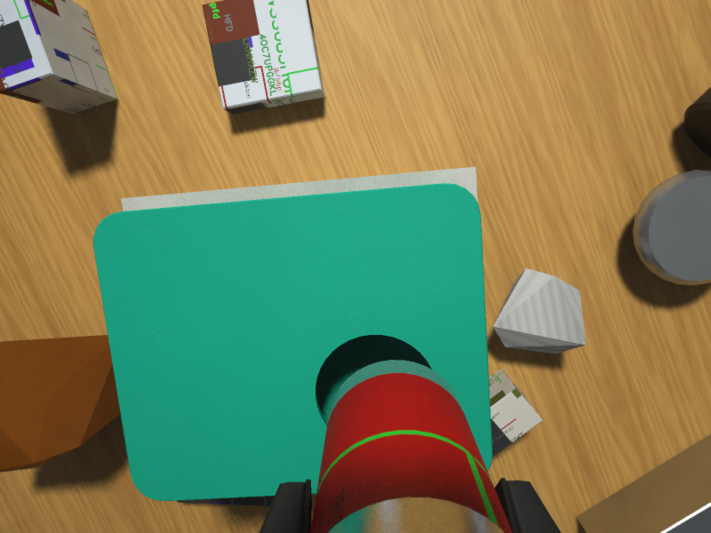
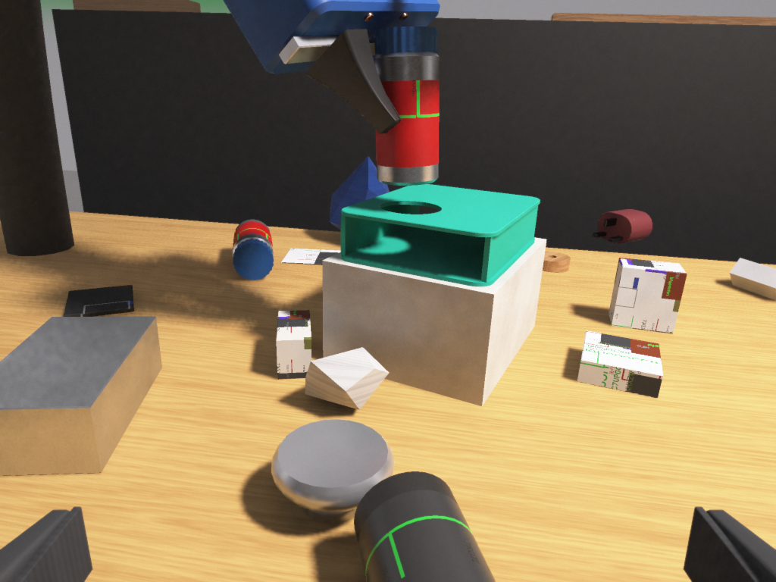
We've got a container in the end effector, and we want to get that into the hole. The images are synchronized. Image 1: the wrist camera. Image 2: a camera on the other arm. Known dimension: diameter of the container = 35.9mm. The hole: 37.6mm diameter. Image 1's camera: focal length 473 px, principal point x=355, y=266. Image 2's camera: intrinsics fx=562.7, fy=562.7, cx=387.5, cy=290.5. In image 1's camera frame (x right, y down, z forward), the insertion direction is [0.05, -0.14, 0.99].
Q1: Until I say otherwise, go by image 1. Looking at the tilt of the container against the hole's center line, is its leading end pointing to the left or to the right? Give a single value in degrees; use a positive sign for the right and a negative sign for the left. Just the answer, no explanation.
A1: -1.2

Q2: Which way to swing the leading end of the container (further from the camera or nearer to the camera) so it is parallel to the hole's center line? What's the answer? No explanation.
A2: further
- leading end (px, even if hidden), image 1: x=394, y=419
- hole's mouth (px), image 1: x=375, y=393
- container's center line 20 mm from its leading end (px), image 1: x=399, y=463
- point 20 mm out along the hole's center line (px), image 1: x=375, y=424
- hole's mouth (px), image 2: x=410, y=207
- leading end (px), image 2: x=407, y=180
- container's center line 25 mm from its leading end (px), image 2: x=407, y=137
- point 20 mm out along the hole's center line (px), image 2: x=412, y=174
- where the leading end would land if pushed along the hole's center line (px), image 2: x=406, y=208
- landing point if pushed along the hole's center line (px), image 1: x=393, y=394

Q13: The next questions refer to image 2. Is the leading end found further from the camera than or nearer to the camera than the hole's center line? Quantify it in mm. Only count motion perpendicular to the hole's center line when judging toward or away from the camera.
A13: nearer, 4.6 mm

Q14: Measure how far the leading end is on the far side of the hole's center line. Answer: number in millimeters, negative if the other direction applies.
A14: -4.6
